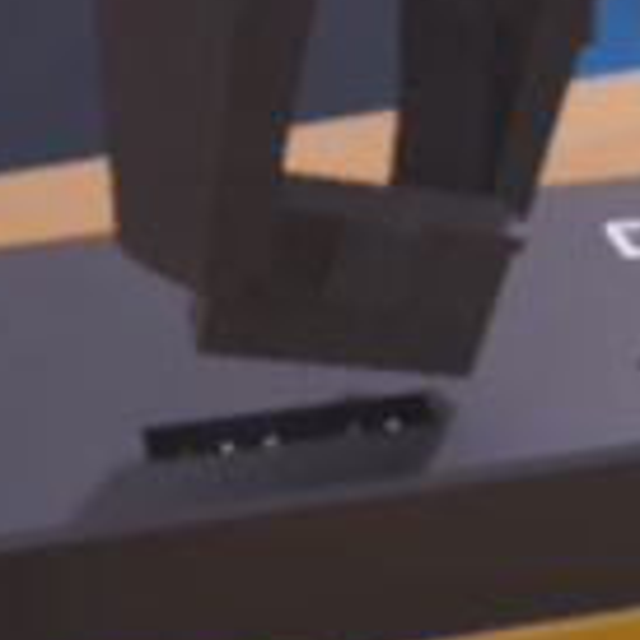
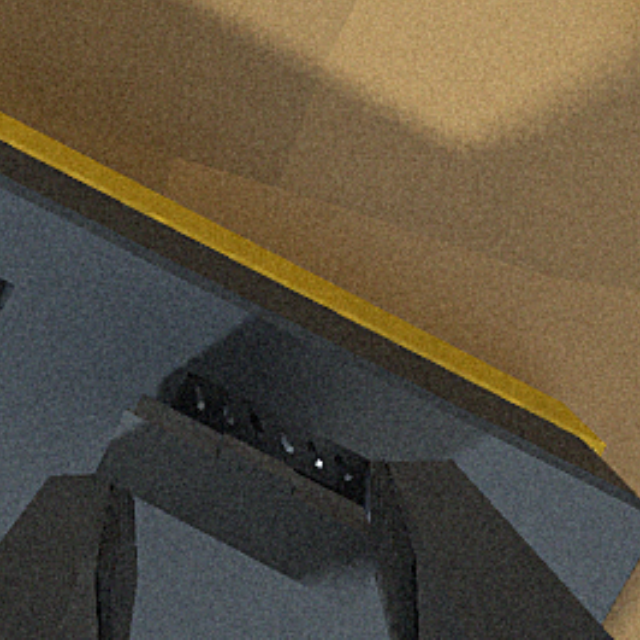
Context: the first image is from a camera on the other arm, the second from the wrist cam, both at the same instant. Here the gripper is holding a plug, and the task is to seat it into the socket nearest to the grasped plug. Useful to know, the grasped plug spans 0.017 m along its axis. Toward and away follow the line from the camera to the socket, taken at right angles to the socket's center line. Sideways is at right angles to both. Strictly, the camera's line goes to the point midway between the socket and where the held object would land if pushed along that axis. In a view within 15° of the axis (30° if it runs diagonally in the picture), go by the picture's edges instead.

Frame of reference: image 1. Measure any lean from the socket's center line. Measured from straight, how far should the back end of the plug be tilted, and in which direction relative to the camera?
7°, away from the camera
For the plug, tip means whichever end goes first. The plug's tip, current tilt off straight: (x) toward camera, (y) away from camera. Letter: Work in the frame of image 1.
y
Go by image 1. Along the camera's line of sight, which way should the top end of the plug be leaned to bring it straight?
Away from the camera
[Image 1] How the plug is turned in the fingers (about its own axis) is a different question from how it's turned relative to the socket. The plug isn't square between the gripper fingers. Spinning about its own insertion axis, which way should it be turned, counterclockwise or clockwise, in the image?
counterclockwise
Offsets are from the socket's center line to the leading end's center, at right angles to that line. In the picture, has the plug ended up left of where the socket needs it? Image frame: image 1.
No
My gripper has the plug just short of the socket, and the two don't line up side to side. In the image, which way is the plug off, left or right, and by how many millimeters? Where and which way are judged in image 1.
Right, 5 mm
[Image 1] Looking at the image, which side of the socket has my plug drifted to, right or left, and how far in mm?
Right, 5 mm
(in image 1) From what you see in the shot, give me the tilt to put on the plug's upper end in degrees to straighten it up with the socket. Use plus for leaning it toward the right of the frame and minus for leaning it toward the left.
-17°
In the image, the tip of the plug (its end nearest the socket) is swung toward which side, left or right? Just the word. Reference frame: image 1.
left
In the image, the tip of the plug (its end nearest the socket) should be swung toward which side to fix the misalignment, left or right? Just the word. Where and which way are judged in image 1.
right
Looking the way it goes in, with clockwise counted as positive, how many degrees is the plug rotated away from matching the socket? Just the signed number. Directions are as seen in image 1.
-2
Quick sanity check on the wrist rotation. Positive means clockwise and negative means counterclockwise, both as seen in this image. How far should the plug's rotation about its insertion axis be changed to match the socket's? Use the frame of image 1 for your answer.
2°
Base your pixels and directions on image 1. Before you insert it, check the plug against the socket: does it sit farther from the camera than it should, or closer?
Farther
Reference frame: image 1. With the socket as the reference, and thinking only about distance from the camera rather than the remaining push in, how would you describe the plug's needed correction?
Closer to the camera
